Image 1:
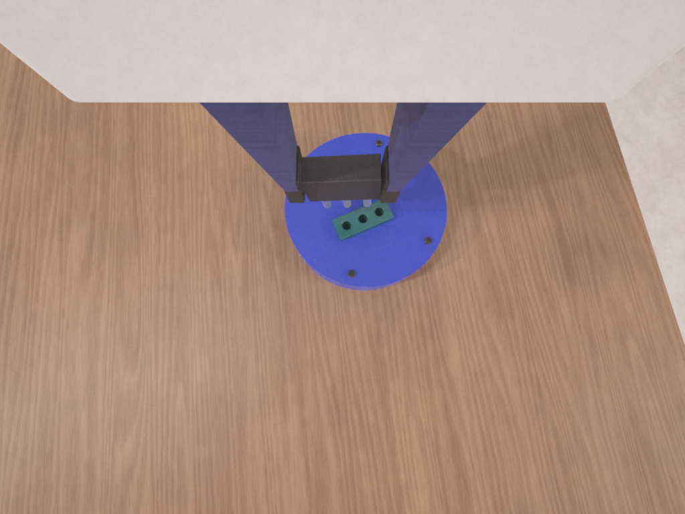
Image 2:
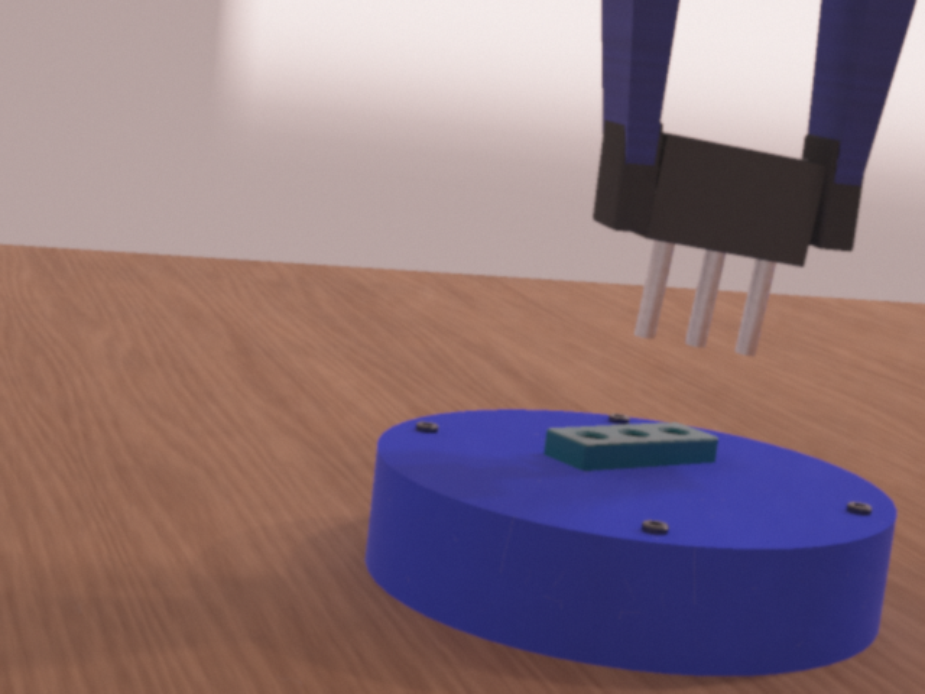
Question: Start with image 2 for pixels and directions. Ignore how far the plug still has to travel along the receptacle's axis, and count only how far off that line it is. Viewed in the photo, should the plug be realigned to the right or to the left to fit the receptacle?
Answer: Left
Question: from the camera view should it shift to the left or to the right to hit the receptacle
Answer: to the left
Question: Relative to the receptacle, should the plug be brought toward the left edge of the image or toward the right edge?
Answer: It should be brought toward the left edge.
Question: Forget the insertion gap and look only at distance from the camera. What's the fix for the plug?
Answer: Move it toward the camera.
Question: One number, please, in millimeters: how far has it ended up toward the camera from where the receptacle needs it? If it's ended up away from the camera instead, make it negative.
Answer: -2 mm
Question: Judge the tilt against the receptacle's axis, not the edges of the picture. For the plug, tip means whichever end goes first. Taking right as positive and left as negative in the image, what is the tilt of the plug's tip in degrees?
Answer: -5°
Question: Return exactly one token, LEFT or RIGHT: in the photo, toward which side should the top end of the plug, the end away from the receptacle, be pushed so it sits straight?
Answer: LEFT
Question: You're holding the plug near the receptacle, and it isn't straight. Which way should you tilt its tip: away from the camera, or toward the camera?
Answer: away
